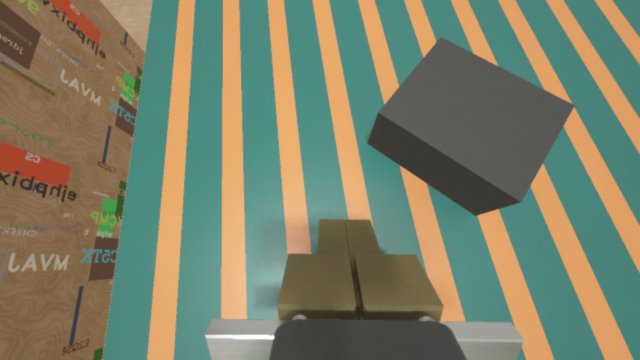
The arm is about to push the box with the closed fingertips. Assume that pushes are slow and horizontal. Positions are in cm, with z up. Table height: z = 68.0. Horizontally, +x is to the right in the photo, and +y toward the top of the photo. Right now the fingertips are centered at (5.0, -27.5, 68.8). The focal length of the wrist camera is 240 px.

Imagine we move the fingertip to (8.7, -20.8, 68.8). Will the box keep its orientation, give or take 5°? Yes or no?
No
